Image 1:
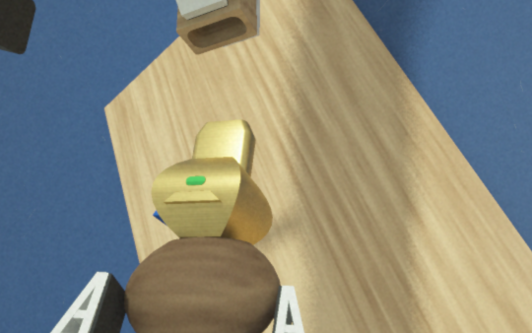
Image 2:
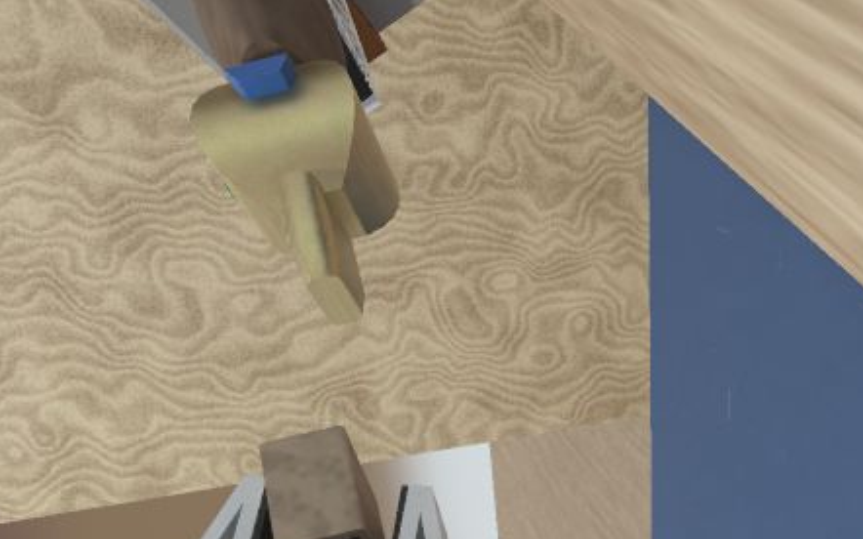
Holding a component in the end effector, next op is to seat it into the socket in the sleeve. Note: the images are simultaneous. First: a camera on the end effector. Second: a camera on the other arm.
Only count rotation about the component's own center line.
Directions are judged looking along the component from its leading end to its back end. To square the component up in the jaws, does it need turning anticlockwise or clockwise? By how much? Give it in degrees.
Anticlockwise, 14°
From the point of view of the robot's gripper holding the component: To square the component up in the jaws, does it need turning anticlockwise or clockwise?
Clockwise
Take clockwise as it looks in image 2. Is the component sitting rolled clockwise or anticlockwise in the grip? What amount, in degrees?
Clockwise, 14°
